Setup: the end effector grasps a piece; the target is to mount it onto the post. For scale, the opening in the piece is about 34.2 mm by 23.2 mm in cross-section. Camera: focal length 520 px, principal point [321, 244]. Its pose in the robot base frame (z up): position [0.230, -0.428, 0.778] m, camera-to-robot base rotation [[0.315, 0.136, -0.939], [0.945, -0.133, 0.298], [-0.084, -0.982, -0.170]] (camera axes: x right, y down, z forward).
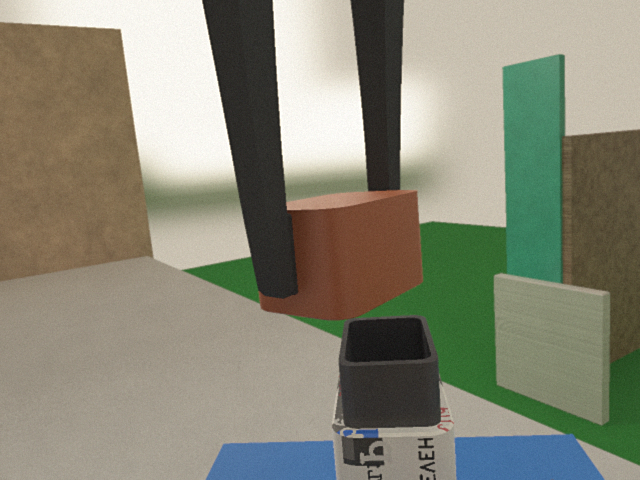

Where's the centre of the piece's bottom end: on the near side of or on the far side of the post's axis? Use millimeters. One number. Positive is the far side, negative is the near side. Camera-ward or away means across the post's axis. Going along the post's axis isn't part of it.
1.4
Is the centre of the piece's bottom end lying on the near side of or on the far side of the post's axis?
far side
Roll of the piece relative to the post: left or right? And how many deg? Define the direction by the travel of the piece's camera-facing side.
left, 32 deg
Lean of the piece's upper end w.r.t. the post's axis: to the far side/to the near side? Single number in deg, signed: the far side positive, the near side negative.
1
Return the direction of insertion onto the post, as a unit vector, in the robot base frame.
[0.00, 0.00, -1.00]
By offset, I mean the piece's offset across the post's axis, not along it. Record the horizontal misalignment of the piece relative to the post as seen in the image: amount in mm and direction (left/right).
9.3 mm left
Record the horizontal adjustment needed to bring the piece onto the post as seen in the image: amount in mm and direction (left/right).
9.3 mm right
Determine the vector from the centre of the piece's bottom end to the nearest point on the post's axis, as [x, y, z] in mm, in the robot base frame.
[4.8, 8.1, 0.0]
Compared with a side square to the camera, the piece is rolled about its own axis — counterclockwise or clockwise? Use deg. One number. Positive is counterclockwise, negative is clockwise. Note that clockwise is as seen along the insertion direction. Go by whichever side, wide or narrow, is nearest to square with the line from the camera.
-36
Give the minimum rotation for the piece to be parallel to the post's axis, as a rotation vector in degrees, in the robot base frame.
[0, 1, 0]
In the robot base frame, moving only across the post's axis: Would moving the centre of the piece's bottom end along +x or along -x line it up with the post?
+x
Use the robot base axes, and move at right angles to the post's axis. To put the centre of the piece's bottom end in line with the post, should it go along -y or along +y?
+y
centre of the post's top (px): [386, 337]
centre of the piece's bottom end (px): [345, 293]
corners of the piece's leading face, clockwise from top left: [249, 309], [343, 272], [431, 278], [347, 323]
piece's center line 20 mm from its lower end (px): [338, 213]
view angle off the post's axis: 70 deg
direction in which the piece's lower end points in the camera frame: [0.09, 0.98, 0.16]
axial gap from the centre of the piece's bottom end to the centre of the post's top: 11.5 mm
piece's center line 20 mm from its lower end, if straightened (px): [338, 213]
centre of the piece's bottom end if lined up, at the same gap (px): [383, 292]
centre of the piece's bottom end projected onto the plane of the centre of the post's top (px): [348, 337]
